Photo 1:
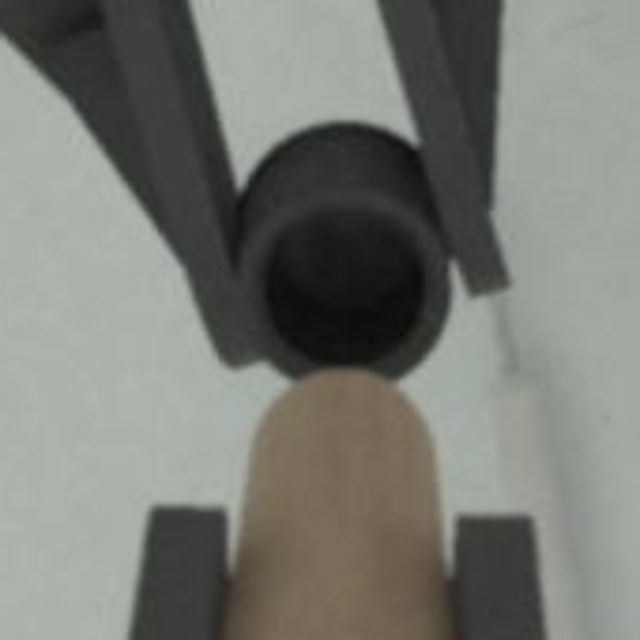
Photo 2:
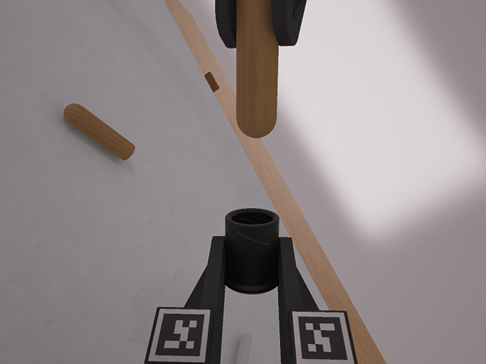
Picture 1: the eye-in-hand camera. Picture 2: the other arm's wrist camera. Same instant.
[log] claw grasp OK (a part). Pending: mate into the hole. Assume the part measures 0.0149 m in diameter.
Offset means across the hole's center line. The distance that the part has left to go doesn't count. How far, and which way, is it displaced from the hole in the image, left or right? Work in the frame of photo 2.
1.1 mm right
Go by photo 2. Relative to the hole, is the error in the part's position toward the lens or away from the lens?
Away from the lens
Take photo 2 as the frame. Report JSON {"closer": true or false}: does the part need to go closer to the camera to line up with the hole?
{"closer": true}
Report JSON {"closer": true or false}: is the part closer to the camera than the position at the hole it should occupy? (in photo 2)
{"closer": false}
